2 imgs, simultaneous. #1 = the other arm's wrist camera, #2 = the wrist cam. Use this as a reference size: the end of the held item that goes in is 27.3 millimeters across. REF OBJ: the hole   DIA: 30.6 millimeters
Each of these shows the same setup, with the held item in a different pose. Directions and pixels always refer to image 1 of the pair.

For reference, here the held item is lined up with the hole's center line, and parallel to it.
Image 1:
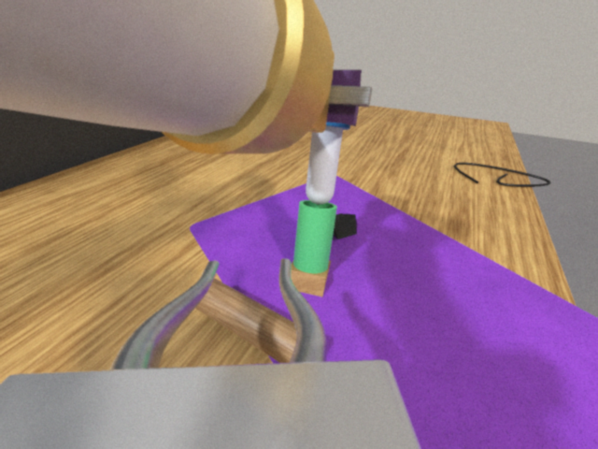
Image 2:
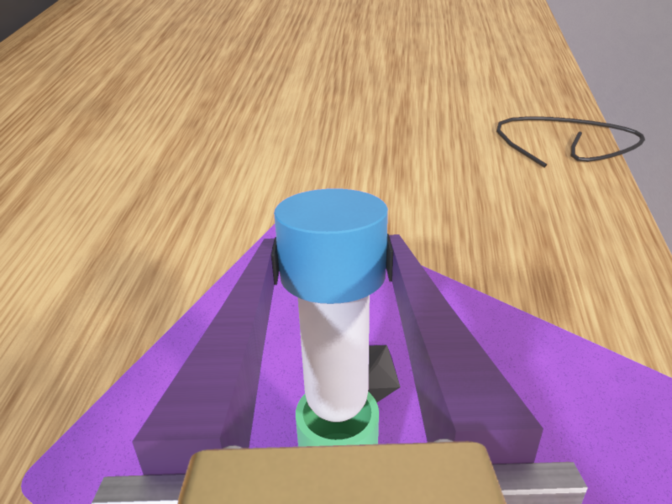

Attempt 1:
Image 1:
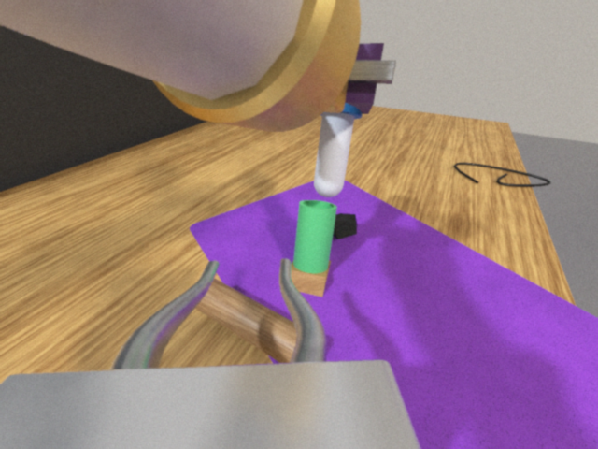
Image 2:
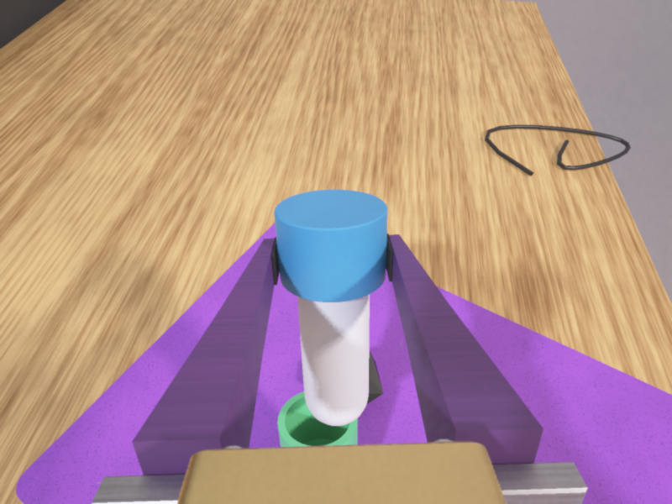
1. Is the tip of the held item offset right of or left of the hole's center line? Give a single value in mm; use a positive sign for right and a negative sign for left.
7.1
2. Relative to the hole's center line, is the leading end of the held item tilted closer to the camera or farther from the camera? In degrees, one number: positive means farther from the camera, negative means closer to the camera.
-2
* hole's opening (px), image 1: (318, 204)
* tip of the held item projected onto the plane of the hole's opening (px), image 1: (325, 207)
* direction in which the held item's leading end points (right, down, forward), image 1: [-0.11, 0.95, 0.28]
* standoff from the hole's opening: 10.3 mm

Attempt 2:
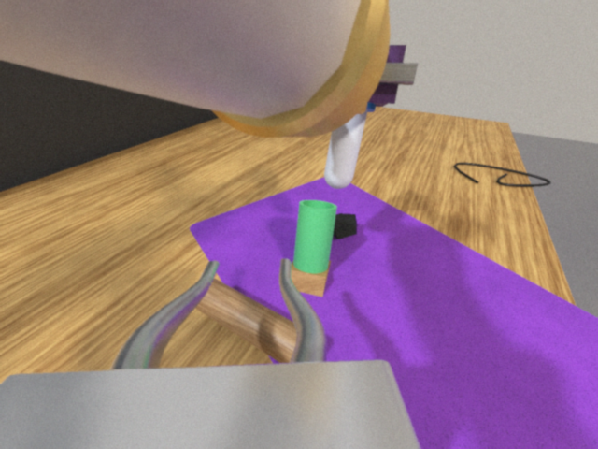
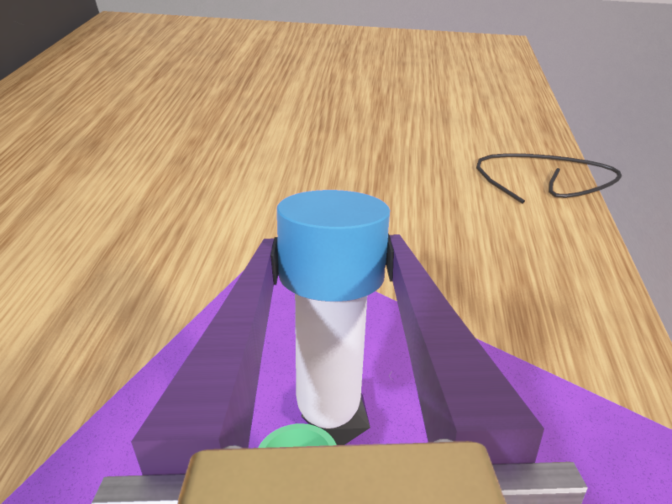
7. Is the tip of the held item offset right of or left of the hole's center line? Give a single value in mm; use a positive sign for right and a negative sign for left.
15.0
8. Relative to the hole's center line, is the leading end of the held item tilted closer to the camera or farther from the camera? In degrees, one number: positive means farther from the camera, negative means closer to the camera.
1
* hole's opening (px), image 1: (318, 204)
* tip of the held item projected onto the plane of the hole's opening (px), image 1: (333, 206)
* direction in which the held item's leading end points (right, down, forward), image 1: [-0.15, 0.93, 0.34]
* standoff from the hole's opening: 17.6 mm

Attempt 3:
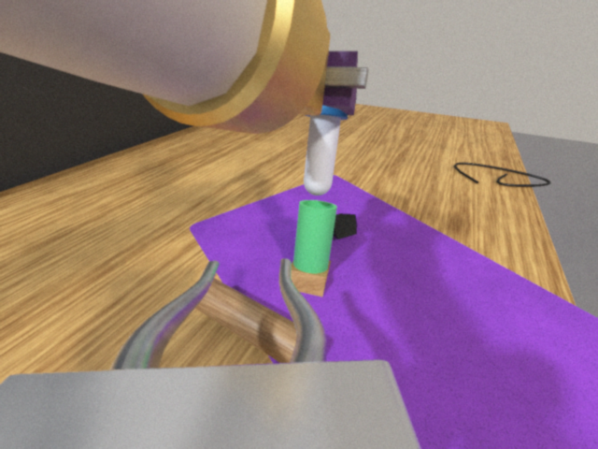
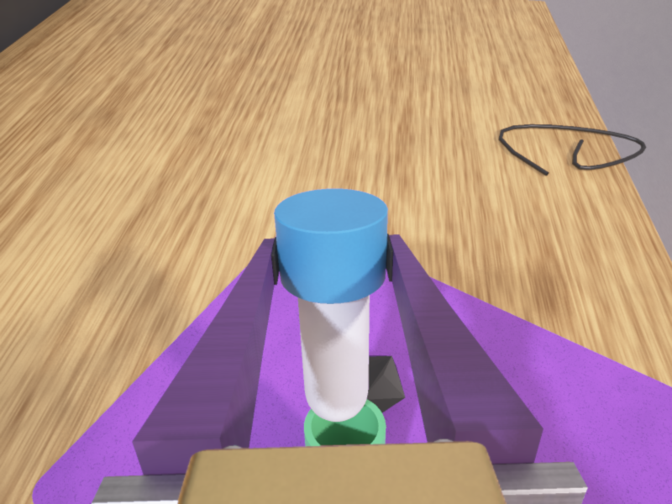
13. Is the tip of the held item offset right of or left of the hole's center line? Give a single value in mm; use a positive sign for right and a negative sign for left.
-3.1
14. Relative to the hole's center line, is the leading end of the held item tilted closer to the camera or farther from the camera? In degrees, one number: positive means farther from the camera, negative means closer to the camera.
0
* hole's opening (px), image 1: (318, 204)
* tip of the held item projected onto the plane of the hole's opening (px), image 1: (315, 203)
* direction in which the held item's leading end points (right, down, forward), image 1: [-0.10, 0.94, 0.32]
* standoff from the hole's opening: 8.8 mm

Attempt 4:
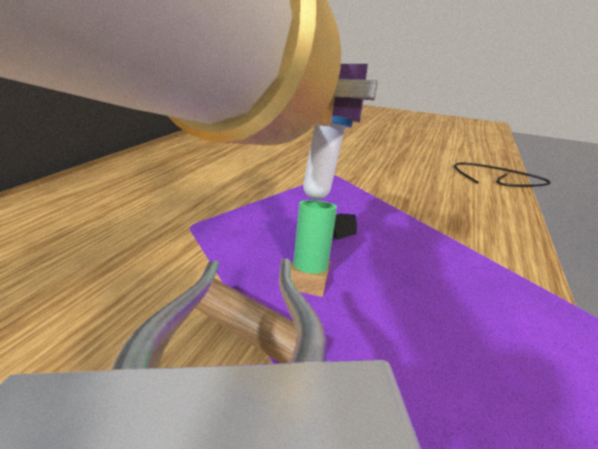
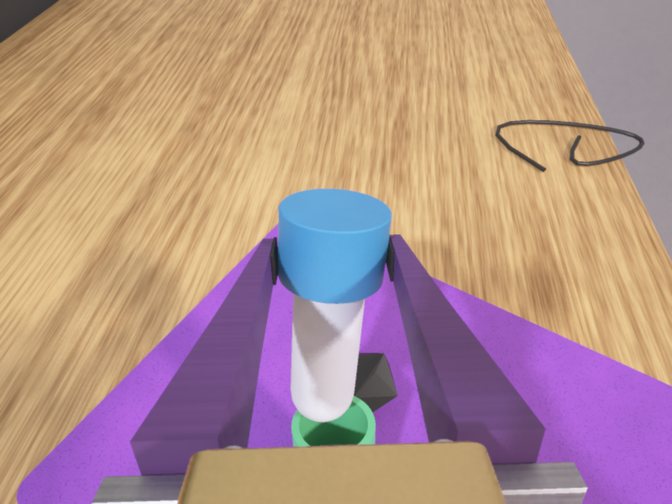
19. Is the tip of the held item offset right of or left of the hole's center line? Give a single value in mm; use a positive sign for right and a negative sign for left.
-4.4
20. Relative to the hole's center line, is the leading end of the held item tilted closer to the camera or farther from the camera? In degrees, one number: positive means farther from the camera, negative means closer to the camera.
1
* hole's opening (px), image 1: (318, 204)
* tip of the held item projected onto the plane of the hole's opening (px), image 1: (313, 202)
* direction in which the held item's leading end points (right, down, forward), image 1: [-0.19, 0.92, 0.34]
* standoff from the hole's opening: 4.5 mm
